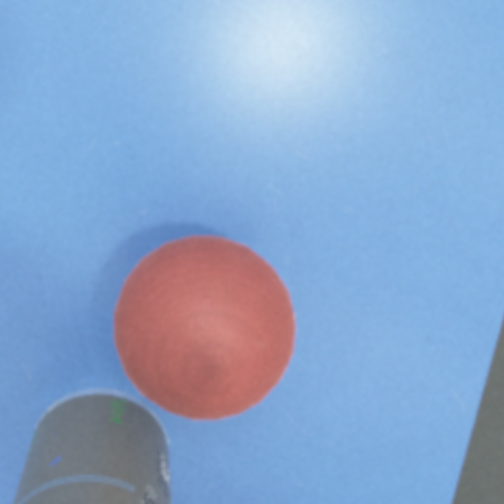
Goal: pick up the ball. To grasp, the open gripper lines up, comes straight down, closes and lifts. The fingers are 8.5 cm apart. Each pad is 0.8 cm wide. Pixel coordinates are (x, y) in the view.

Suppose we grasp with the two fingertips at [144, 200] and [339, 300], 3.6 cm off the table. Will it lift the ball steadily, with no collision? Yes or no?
No
